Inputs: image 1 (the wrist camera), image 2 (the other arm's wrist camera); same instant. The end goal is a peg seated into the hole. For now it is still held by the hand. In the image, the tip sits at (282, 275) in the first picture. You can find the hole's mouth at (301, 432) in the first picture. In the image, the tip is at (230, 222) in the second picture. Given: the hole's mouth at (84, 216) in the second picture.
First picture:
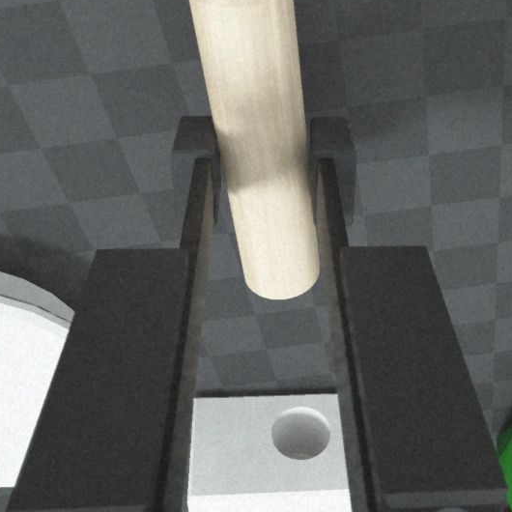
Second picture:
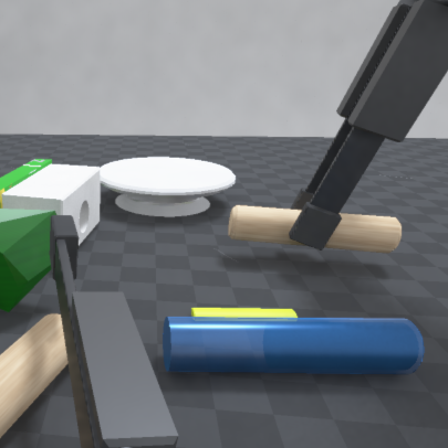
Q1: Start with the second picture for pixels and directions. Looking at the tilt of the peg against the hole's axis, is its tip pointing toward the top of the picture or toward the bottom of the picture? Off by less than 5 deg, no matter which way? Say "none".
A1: none
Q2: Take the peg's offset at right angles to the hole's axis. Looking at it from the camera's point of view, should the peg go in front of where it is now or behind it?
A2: front
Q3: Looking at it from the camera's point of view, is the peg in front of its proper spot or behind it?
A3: behind
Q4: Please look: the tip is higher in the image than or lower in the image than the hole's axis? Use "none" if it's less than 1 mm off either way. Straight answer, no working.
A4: higher
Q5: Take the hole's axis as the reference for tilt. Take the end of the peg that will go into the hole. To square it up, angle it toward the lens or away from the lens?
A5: Away from the lens
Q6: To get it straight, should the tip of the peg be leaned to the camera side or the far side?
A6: Lean it 6° to the far side.
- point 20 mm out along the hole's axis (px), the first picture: (302, 400)
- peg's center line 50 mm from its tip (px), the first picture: (259, 115)
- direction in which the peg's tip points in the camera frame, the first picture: [0.03, 0.70, 0.71]
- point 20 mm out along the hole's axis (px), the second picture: (117, 219)
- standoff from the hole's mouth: 82.4 mm
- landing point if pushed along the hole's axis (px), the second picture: (87, 209)
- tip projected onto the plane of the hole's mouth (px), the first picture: (281, 440)
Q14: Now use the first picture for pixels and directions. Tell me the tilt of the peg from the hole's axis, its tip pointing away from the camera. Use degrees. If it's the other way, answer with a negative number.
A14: -1
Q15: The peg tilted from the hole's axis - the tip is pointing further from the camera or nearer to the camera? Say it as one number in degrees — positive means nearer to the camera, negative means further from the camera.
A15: 1
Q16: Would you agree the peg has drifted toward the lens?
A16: Yes
